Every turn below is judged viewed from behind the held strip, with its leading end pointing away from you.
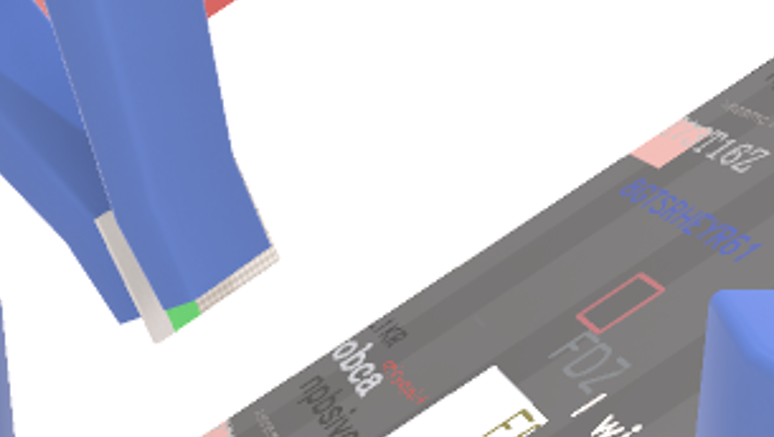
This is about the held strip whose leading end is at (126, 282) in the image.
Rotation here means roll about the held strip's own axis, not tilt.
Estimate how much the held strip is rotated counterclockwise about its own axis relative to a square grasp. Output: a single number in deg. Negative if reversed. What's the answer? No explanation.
5.2
